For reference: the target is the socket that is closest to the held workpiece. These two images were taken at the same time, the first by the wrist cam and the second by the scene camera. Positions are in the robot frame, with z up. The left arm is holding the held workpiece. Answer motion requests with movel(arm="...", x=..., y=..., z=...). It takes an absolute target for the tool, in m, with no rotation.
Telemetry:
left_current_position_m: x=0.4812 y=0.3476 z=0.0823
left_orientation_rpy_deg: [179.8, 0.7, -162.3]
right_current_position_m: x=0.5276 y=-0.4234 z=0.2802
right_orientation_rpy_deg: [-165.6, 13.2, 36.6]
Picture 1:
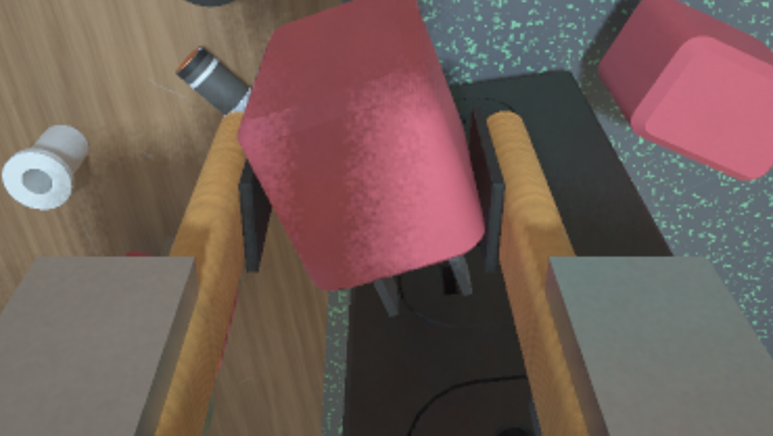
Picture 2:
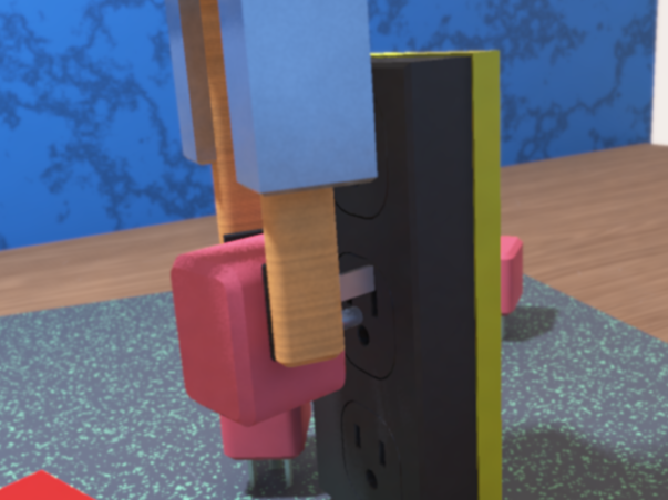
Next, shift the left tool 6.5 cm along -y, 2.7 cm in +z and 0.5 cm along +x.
movel(arm="left", x=0.4862, y=0.2826, z=0.1093)
